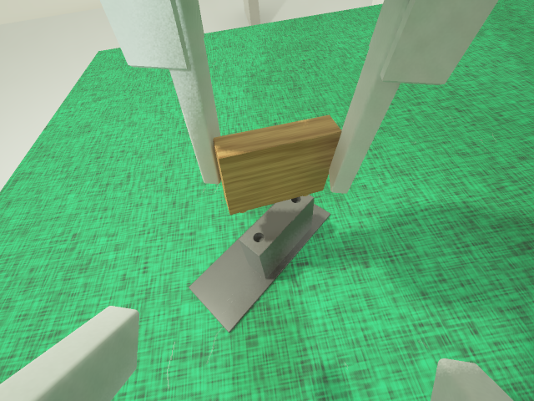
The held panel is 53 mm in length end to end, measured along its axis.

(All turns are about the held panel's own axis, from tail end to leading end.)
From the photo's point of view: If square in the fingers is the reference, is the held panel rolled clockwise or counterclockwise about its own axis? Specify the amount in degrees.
counterclockwise, 22.9°

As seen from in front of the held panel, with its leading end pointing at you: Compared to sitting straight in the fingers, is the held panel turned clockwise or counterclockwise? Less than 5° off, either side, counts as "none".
clockwise
